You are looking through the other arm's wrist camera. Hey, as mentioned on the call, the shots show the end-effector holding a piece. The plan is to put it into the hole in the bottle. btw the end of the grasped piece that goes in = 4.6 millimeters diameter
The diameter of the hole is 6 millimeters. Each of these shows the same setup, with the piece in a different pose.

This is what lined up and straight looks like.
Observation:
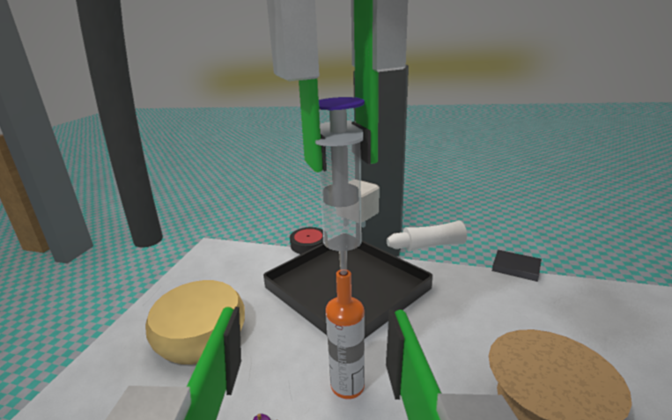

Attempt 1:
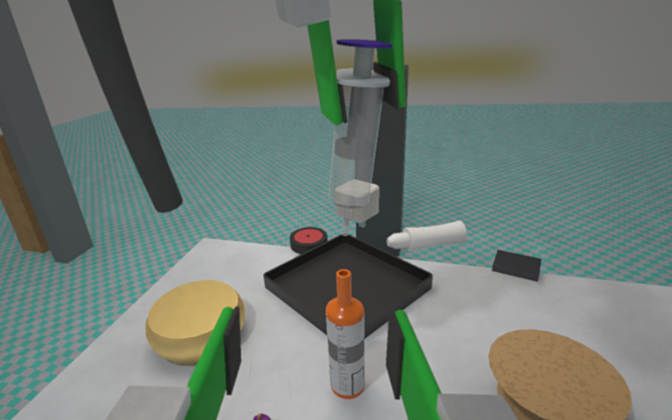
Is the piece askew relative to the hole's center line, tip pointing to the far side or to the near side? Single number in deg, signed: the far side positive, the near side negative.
2
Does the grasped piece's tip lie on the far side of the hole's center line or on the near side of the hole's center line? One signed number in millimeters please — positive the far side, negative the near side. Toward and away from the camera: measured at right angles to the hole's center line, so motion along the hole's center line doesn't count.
-1
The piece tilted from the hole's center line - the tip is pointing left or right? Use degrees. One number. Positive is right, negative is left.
-7
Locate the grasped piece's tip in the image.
[344, 234]
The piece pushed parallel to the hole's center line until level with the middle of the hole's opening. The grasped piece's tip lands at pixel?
[346, 274]
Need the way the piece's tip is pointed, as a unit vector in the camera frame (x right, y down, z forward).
[-0.04, 0.89, 0.46]
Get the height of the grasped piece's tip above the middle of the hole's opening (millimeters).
28 mm

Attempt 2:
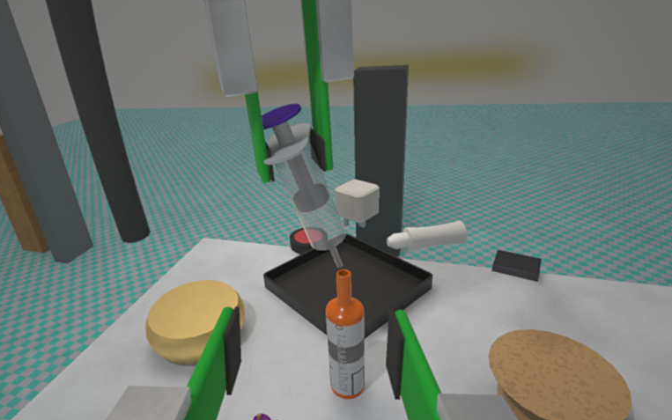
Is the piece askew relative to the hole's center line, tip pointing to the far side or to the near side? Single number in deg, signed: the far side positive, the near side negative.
6
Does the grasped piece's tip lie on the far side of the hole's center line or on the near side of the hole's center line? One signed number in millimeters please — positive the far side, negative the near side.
7
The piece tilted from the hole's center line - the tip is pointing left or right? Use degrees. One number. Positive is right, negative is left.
16
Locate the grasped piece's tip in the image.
[340, 265]
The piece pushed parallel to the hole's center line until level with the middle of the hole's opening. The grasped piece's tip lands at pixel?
[340, 266]
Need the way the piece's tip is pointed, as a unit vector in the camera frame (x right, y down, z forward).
[0.36, 0.81, 0.47]
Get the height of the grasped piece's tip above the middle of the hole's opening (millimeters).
1 mm
